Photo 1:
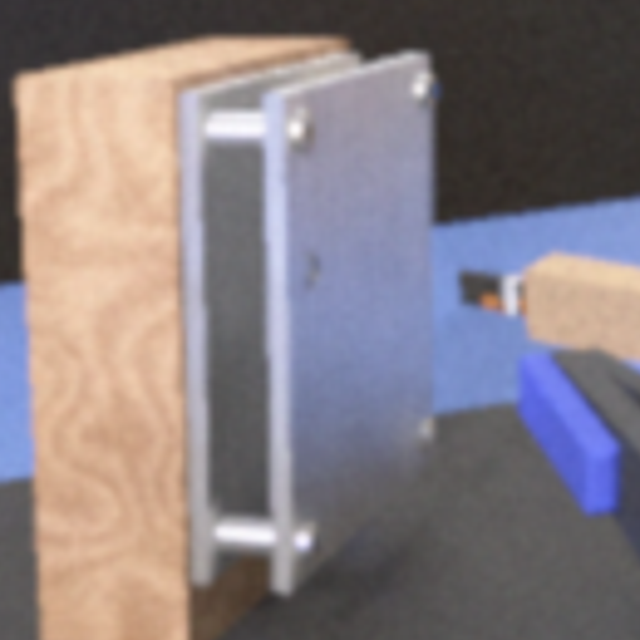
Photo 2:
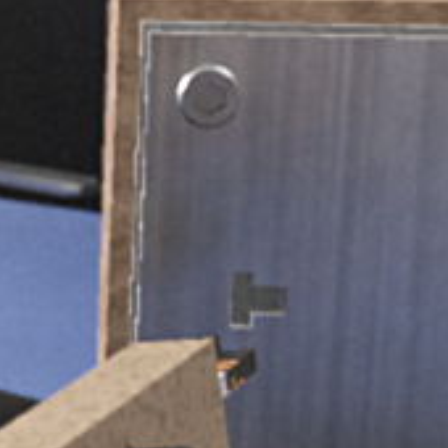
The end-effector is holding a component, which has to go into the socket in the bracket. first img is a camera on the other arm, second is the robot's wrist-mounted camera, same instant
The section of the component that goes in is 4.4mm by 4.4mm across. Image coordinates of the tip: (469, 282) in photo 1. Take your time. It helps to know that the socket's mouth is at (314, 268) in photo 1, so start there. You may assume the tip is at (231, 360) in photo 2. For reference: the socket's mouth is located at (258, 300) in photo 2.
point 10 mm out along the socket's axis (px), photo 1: (385, 271)
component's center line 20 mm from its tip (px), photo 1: (595, 306)
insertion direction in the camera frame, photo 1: [-0.89, -0.05, 0.46]
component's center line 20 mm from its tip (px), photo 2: (141, 428)
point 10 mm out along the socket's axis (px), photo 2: (271, 325)
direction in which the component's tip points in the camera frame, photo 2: [0.46, -0.25, 0.85]
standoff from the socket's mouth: 22.7 mm
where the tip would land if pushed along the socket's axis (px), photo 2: (207, 299)
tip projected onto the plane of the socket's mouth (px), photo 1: (302, 274)
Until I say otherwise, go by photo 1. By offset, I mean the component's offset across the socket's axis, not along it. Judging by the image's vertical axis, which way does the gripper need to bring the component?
Up
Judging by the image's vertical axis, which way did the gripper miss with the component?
Down
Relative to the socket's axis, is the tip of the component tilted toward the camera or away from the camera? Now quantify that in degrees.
away, 24°
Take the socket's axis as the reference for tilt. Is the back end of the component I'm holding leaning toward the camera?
Yes.
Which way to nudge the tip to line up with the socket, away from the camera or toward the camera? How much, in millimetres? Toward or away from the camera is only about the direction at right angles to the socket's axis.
away, 4.6 mm
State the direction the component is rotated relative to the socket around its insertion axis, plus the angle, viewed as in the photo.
counterclockwise, 11°
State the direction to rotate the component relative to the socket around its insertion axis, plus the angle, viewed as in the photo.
clockwise, 11°
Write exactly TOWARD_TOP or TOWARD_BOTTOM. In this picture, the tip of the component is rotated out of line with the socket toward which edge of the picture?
TOWARD_TOP
